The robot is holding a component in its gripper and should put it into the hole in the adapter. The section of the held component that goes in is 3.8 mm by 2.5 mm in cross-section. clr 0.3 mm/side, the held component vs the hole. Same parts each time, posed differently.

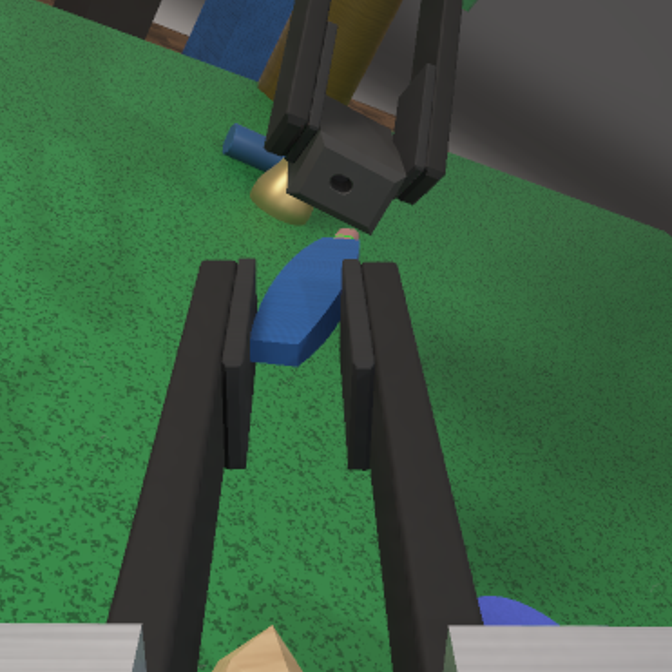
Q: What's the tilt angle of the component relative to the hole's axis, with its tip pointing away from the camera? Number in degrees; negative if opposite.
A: 8

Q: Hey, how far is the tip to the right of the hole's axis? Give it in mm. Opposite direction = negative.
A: 0.1

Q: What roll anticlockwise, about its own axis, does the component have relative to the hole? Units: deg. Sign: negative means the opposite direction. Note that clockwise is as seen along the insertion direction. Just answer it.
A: 27
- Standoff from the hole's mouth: 23.3 mm

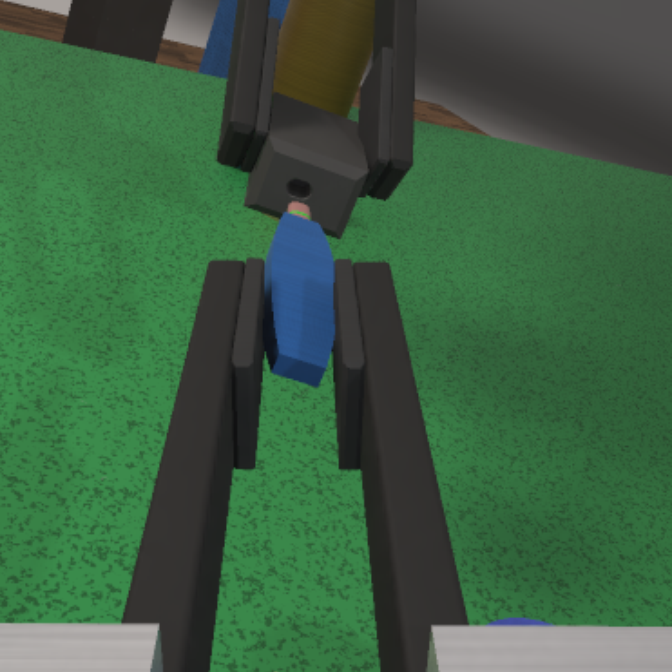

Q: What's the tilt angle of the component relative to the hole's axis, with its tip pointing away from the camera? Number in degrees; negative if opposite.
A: 0

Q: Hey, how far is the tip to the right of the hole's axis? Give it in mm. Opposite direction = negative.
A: 0.0

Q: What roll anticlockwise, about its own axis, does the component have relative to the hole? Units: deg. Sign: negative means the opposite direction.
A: 0
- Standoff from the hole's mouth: 10.5 mm

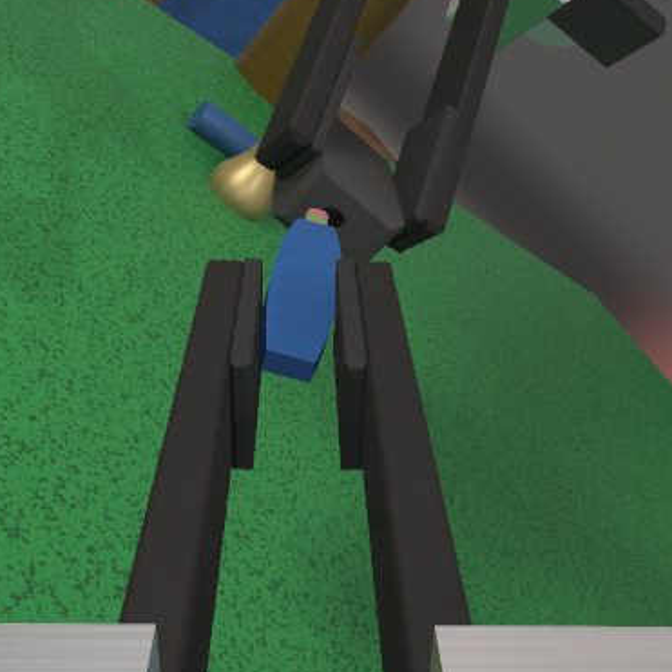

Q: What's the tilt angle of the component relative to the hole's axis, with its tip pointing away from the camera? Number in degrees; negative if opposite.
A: 2

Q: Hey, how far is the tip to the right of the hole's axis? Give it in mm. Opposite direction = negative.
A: -2.6

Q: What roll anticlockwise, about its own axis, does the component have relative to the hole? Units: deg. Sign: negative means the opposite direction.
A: 27
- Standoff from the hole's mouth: 2.7 mm

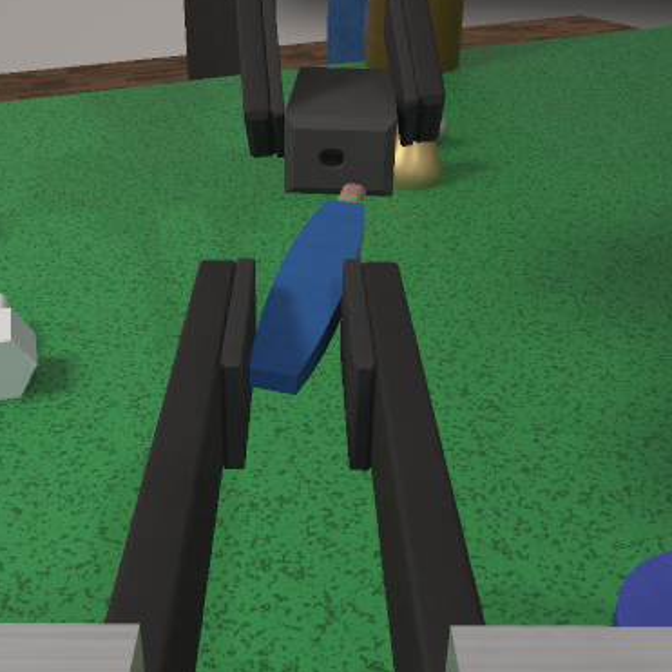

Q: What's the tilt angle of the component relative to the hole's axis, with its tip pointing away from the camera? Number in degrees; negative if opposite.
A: -5

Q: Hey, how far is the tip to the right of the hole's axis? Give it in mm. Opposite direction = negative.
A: 4.3

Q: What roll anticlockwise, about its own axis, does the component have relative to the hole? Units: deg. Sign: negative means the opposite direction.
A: -3
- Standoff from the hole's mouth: 6.6 mm

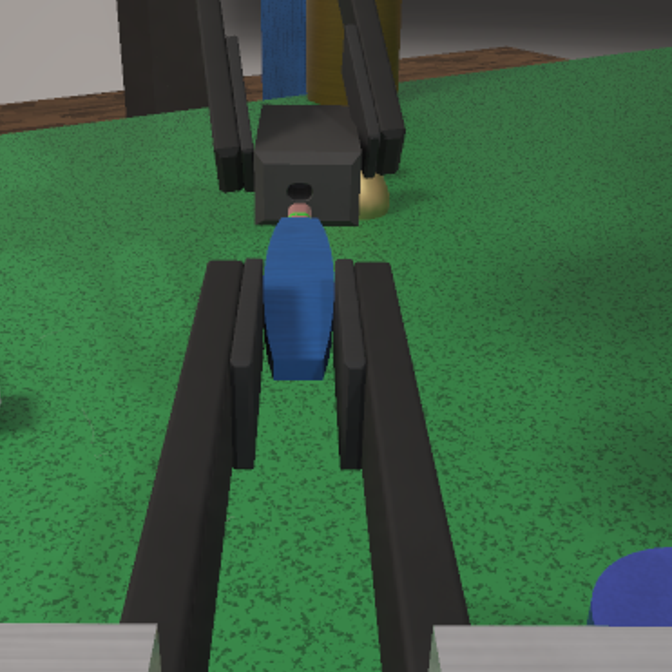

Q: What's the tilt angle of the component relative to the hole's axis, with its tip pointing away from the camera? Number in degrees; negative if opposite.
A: 0

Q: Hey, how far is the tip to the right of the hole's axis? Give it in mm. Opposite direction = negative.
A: 0.0

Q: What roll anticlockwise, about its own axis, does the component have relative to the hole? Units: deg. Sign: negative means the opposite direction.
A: 0
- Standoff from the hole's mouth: 9.4 mm

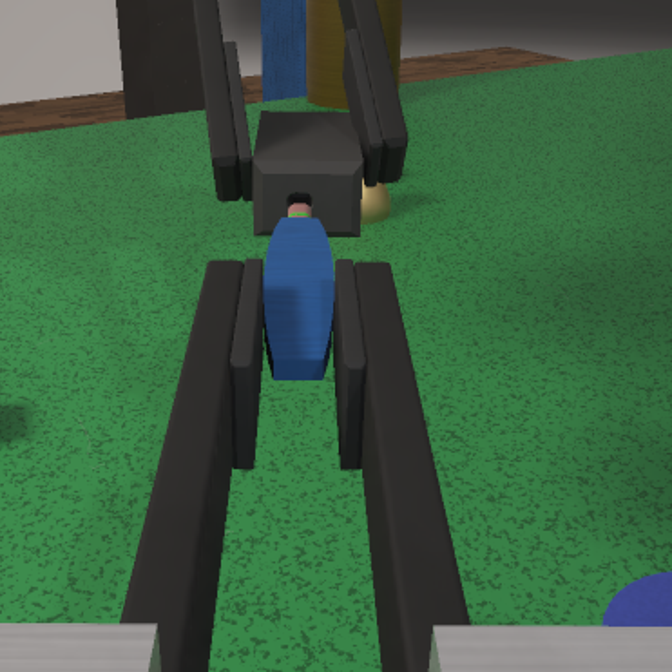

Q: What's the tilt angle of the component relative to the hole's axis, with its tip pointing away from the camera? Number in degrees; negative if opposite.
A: 0

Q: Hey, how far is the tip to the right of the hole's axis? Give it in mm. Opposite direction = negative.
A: 0.0

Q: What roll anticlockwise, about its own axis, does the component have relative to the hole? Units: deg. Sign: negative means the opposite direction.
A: 0
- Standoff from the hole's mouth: 4.6 mm

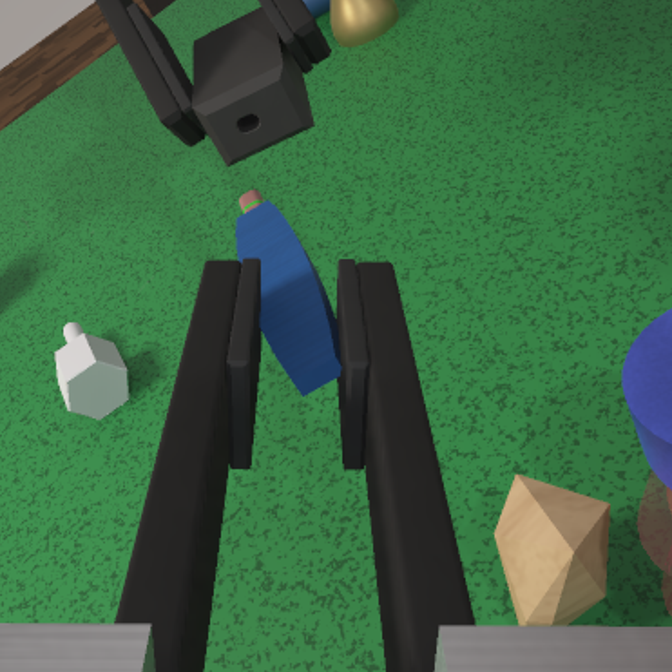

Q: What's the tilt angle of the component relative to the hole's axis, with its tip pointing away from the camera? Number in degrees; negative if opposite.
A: 7

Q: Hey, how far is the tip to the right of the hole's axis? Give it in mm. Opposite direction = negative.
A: -0.9

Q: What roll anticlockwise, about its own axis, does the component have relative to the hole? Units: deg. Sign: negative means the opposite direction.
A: 2
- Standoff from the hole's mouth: 25.7 mm

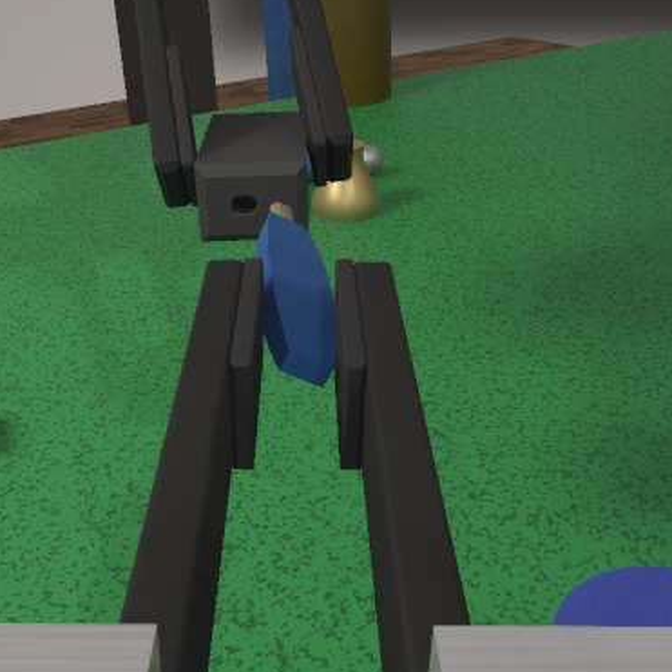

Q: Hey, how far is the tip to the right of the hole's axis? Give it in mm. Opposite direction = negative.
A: 6.1

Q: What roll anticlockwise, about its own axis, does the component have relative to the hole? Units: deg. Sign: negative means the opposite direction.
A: -29
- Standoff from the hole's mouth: 2.7 mm
